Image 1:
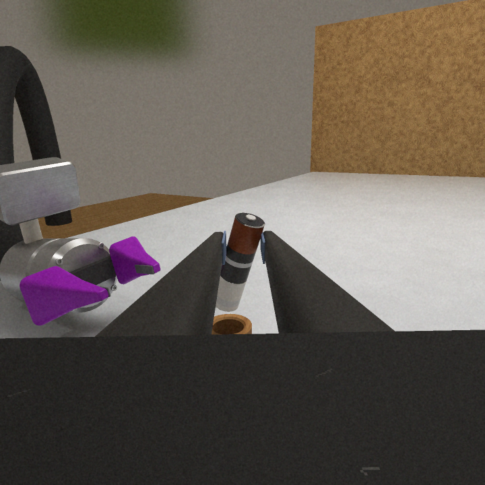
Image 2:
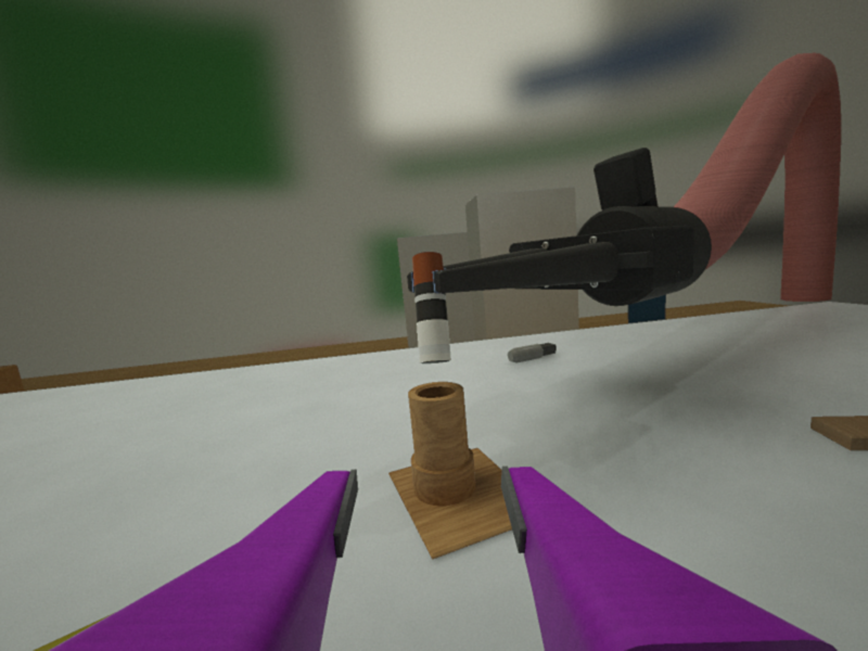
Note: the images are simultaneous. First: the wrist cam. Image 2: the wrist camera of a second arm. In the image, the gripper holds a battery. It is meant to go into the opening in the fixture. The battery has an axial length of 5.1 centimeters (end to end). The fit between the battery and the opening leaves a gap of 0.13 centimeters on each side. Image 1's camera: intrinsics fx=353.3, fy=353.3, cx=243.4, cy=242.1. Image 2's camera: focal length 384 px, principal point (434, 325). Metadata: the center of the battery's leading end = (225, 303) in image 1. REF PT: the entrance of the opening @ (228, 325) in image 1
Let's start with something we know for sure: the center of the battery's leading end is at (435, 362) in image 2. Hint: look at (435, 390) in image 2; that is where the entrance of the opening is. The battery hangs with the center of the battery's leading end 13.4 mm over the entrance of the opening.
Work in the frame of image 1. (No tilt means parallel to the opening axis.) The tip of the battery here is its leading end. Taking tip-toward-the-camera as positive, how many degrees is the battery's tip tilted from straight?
-13 degrees
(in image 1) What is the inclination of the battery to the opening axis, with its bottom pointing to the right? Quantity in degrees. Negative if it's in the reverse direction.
-15
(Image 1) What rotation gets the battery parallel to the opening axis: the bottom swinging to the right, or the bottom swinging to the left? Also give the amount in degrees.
Right, 15°
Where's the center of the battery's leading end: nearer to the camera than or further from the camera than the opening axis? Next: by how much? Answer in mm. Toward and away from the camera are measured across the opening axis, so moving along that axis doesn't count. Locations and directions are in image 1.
Nearer, 0.5 mm
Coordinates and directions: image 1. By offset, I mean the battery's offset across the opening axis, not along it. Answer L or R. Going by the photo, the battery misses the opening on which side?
L
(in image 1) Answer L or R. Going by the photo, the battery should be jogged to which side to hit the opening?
R
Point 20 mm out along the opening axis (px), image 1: (226, 290)
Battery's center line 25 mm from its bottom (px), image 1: (236, 264)
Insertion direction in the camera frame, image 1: [0.02, 0.96, 0.29]
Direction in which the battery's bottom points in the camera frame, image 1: [-0.26, 0.85, 0.47]
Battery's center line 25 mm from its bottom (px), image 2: (431, 308)
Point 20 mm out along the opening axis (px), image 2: (431, 347)
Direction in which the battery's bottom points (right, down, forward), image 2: [0.08, 0.98, -0.18]
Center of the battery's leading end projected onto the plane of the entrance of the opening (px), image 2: (438, 390)
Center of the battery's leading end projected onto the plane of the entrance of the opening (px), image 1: (225, 325)
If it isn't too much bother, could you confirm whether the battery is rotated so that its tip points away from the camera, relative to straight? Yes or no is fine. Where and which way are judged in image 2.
No
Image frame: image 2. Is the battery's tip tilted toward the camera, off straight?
Yes.
